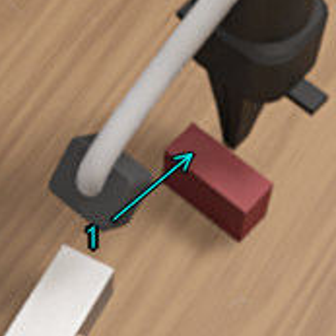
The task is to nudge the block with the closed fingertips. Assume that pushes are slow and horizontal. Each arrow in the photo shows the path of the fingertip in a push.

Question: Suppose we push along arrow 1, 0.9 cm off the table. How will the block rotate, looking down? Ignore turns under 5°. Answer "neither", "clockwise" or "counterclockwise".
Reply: clockwise
